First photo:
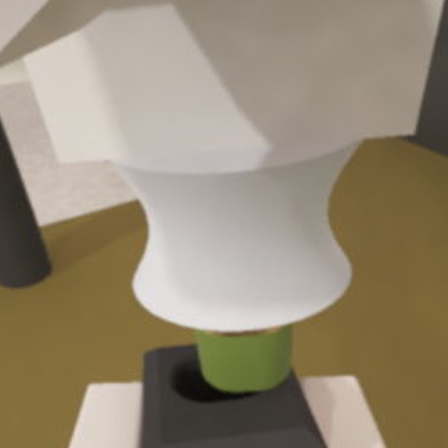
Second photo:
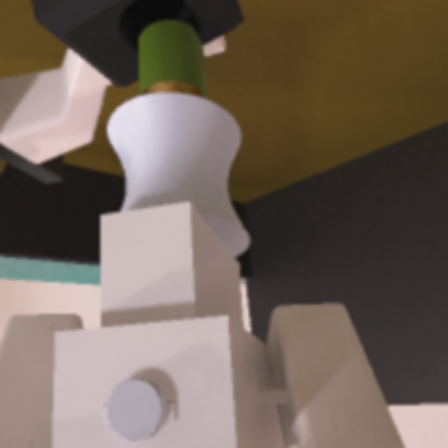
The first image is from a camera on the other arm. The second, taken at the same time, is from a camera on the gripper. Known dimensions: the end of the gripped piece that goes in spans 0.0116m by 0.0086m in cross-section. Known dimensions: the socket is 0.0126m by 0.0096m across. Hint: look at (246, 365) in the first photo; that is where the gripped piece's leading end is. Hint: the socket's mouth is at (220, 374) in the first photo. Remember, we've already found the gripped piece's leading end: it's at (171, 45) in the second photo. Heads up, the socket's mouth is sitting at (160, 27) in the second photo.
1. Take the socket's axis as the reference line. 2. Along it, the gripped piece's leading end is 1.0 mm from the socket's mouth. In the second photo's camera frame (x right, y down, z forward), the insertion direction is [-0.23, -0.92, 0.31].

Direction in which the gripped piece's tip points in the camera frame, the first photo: [0.09, 0.70, 0.71]
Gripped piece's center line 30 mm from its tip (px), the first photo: (231, 125)
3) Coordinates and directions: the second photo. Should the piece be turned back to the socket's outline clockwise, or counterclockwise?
counterclockwise
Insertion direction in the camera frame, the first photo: [0.04, 0.82, 0.57]
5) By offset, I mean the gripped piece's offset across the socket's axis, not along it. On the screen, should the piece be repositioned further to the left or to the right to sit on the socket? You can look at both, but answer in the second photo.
It should be repositioned further to the left.
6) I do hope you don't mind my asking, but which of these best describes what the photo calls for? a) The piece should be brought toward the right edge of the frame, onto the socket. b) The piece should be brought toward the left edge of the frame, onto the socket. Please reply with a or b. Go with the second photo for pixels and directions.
b
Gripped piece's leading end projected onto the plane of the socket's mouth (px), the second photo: (170, 40)
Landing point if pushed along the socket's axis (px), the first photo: (246, 372)
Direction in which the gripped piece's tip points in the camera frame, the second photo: [-0.04, -0.95, 0.30]
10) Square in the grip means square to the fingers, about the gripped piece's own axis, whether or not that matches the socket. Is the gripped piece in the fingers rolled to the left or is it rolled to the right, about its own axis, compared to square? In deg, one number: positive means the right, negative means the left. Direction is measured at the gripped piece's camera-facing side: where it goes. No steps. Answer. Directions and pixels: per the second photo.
-18
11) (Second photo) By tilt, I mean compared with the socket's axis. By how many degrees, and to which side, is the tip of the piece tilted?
11° to the right
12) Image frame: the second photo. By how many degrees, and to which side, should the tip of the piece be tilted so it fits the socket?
11° to the left
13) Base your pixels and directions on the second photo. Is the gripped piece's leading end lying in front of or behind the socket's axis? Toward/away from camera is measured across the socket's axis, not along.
Behind
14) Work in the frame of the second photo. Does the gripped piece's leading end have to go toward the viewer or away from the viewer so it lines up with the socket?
Toward
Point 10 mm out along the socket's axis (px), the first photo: (217, 308)
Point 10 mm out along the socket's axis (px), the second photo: (177, 86)
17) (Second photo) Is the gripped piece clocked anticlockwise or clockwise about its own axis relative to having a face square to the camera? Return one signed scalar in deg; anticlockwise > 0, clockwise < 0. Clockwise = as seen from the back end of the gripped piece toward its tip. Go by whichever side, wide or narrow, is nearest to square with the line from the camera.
16
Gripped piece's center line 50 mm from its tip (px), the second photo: (187, 403)
